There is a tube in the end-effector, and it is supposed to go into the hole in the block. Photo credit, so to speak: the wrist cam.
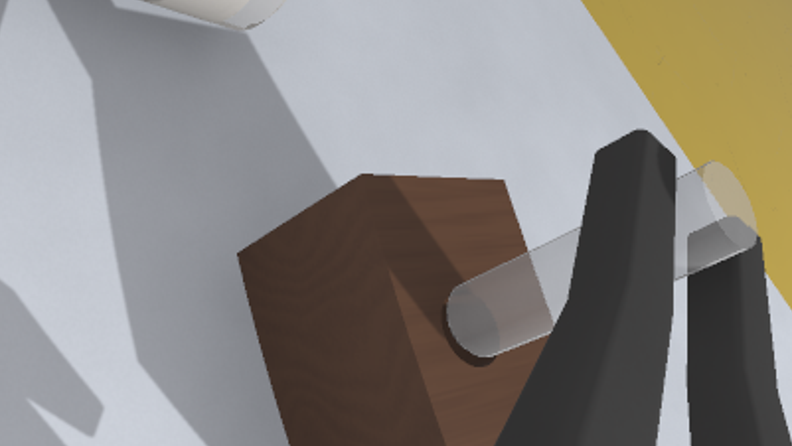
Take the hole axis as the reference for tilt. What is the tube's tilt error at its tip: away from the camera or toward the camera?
The tip is off by 2.0° away from the camera.
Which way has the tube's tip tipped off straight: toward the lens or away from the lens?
Away from the lens, by 2.0°.
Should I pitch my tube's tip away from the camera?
No.
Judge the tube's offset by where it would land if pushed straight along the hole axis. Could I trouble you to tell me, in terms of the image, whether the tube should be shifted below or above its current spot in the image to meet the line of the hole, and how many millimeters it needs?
Below, 1.0 mm
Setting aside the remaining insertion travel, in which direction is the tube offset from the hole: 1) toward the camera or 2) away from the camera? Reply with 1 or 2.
1
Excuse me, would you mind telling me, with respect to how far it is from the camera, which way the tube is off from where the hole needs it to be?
Too near the camera
